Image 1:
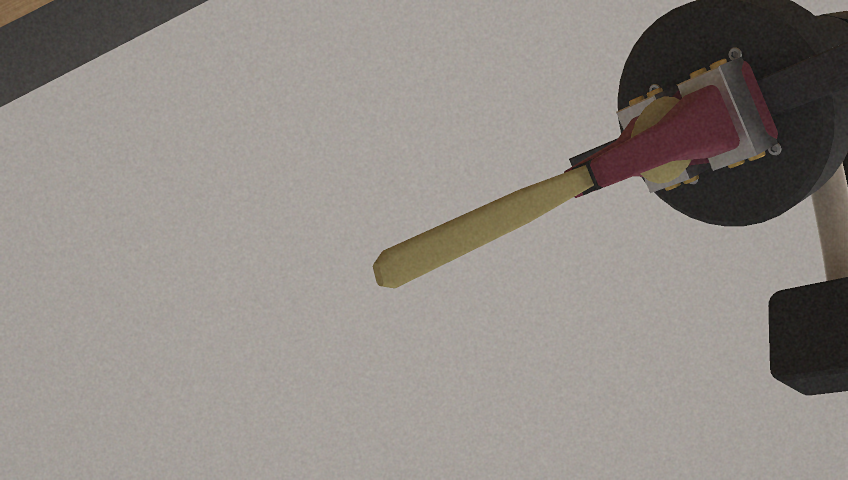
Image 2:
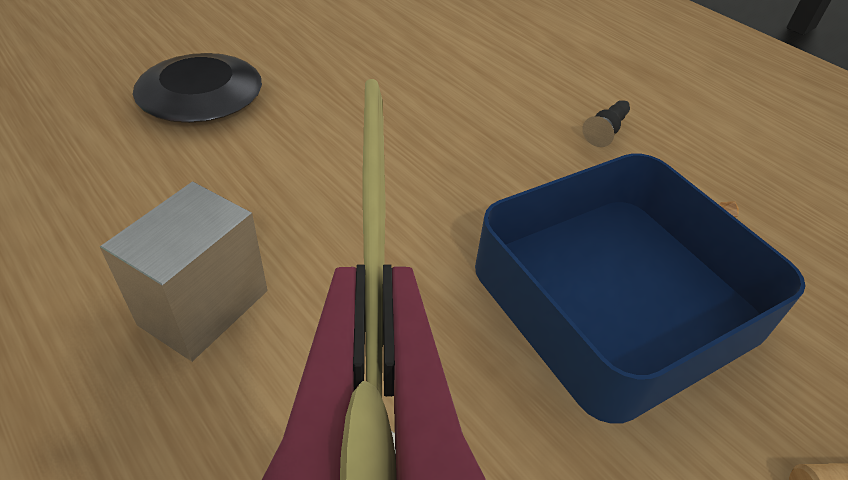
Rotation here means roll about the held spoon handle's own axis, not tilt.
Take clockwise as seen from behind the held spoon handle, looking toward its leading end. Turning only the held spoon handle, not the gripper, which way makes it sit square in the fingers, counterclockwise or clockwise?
clockwise
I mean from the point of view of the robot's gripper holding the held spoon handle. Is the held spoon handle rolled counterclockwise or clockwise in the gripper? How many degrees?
counterclockwise, 14.4°
